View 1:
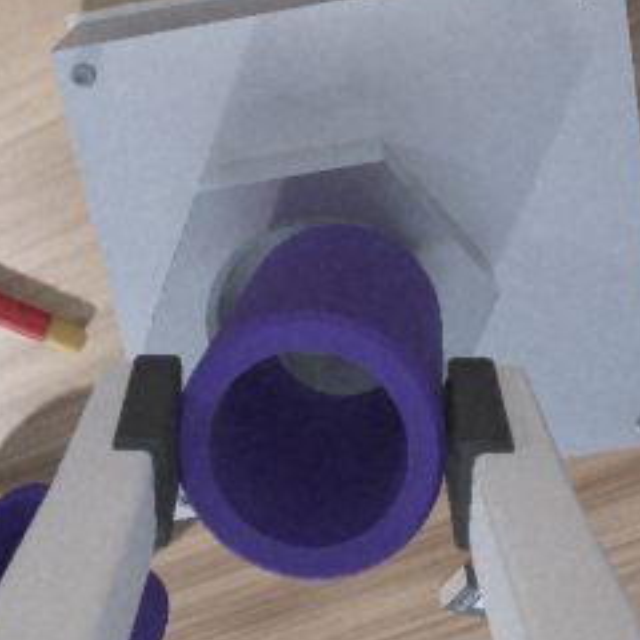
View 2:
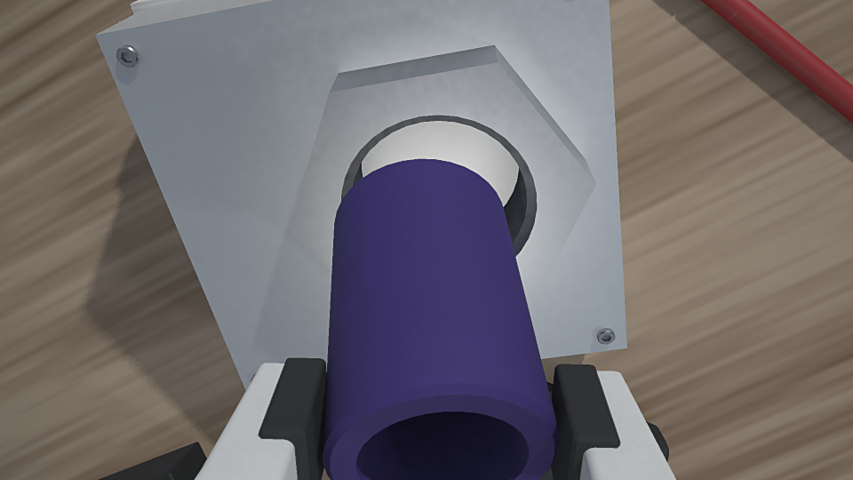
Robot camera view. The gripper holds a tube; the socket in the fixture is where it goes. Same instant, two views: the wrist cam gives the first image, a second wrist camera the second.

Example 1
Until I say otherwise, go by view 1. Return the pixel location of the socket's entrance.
[319, 322]
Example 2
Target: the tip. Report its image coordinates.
[341, 323]
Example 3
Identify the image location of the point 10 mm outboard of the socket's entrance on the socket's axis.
[319, 349]
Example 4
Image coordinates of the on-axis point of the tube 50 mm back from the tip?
[312, 432]
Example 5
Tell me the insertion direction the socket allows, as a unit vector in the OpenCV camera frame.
[0.00, -0.25, 0.97]
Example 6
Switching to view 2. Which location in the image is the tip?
[420, 229]
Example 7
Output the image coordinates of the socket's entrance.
[438, 208]
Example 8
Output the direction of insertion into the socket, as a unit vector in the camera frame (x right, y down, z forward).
[0.03, -0.50, 0.86]
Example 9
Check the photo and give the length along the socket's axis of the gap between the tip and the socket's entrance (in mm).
5 mm
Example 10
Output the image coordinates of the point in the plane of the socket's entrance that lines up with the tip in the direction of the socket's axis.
[421, 218]
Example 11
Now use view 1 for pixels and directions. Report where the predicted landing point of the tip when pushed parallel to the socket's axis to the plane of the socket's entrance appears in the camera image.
[340, 310]
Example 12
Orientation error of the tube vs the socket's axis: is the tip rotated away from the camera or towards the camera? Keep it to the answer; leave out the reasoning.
away
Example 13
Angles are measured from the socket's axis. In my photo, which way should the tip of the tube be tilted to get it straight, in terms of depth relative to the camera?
Toward the camera
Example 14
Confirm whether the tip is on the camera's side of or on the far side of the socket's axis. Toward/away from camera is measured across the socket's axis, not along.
camera's side
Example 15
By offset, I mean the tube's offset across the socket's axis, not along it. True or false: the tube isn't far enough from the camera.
True
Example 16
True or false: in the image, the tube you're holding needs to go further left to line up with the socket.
True
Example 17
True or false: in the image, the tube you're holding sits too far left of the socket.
False
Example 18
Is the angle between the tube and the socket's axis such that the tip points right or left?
right
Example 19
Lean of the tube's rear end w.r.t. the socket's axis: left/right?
left
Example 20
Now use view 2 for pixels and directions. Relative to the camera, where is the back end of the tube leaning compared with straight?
Away from the camera
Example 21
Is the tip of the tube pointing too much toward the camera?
Yes
